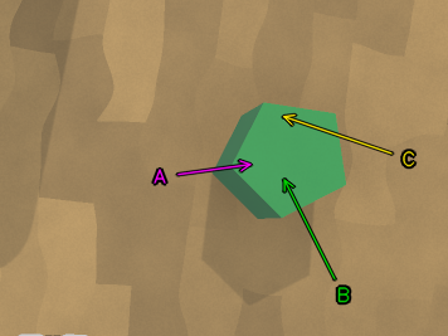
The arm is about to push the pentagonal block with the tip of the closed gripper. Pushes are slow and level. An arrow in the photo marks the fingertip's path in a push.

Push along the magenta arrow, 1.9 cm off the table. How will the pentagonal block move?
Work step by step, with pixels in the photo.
The push goes from (177, 174) to (250, 164).
In the photo, it goes mostly right.
The center of mass is at (278, 161). Projected to the push's height, it's at (285, 159).
The push's line passes through the center of mass.
Pushing right, through the center of mass, slides it with almost no turn.
Answer: It slides along with almost no turn.
